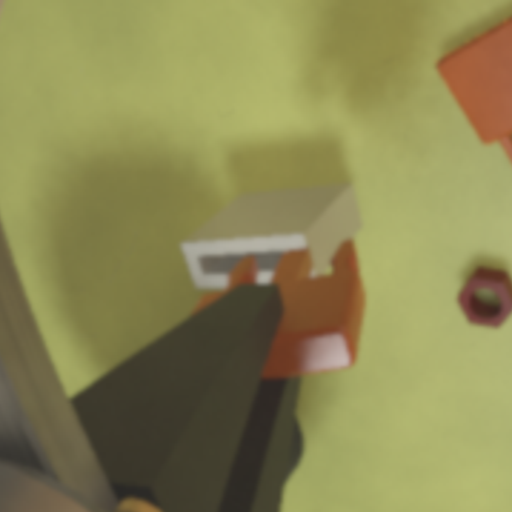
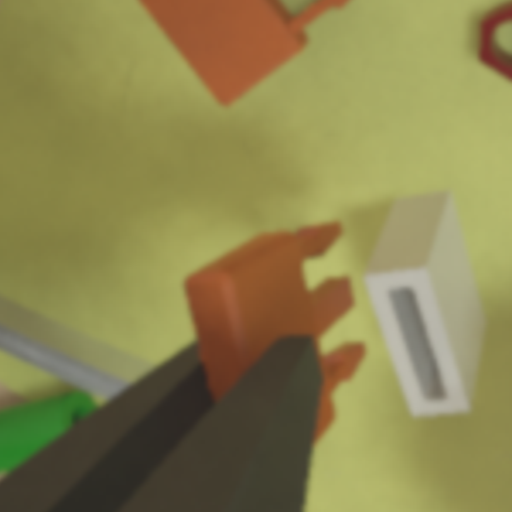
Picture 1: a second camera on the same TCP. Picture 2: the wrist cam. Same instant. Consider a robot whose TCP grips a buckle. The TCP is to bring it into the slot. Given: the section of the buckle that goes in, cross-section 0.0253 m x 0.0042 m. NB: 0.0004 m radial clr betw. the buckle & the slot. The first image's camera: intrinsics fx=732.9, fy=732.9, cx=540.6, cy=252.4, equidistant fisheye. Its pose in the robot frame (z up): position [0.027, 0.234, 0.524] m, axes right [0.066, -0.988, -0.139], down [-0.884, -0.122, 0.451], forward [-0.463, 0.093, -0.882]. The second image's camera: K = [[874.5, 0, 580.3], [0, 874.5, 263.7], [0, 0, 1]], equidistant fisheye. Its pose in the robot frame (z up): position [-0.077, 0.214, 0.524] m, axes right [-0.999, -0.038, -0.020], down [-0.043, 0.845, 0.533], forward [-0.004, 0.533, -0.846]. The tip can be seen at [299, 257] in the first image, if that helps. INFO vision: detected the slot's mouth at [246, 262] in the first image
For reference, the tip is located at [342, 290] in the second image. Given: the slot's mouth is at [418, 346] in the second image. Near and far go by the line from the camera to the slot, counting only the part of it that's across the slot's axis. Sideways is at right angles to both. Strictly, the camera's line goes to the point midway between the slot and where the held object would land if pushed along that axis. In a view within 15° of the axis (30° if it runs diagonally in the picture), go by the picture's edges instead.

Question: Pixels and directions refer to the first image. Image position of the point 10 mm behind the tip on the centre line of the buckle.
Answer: [290, 278]

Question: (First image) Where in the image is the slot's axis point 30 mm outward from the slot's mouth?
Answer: [174, 336]

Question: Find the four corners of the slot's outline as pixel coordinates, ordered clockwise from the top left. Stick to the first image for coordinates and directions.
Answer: [196, 255], [293, 249], [299, 270], [203, 275]

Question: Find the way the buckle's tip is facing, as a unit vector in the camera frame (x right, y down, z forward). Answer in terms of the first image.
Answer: [-0.14, -0.38, 0.92]

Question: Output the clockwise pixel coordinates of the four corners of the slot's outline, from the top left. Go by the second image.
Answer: [386, 289], [412, 285], [449, 399], [424, 401]

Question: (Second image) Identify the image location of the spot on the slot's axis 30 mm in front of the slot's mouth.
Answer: [387, 464]

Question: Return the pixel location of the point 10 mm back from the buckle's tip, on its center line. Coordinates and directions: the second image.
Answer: [319, 310]

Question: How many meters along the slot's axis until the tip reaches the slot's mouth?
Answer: 0.0106 m

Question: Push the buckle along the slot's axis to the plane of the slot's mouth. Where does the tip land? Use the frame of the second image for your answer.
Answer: [357, 255]

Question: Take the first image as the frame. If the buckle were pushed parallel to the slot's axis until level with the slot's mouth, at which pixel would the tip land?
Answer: [320, 233]

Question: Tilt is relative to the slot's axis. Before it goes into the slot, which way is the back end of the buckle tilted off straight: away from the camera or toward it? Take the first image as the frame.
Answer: The back end is tilted 15° toward the camera.

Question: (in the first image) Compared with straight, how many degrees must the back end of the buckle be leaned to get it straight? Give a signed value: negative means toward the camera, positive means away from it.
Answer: +15°

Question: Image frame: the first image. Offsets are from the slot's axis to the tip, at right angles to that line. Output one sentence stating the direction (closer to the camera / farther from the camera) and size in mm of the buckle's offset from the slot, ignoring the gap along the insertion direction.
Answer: The buckle is 20.0 mm closer to the camera.

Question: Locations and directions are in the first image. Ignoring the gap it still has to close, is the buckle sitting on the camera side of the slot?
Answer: Yes

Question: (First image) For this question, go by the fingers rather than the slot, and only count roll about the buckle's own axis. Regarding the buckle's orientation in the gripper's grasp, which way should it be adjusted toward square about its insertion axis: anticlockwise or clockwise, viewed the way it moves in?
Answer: Clockwise

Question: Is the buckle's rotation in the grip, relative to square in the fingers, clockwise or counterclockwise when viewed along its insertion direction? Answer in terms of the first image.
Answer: Counterclockwise

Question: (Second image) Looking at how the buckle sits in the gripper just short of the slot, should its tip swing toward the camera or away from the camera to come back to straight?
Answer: Its tip should swing 13° toward the camera.

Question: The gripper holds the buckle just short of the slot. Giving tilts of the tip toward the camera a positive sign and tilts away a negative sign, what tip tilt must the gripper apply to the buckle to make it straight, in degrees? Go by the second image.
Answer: +13°
